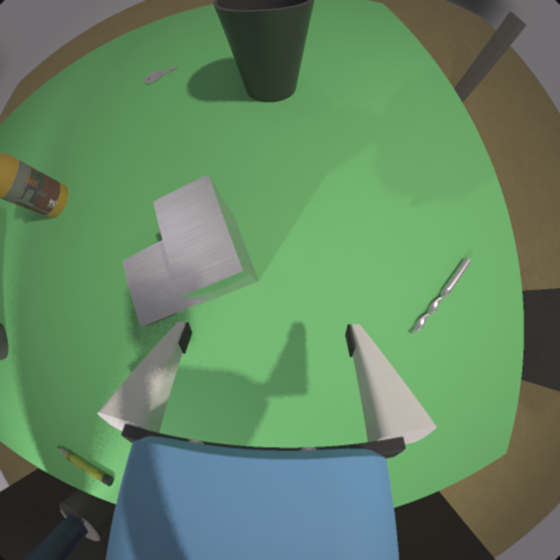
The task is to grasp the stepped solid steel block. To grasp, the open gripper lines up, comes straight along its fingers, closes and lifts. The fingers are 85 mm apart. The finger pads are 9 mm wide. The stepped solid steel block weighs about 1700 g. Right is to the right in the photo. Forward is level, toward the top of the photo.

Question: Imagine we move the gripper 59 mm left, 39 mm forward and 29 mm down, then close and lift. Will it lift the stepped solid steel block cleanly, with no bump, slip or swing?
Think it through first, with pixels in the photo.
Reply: Open fingertips: [136, 266] and [245, 265]
Their height above the table: 33 mm
Way in: a finger hits the stepped solid steel block at [240, 278].
Answer: No

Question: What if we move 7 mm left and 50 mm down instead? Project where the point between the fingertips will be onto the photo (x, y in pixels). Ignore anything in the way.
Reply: [262, 321]

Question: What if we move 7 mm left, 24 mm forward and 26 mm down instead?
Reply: [259, 287]

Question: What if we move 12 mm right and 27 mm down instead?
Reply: [288, 324]

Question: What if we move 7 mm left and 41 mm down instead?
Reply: [261, 322]
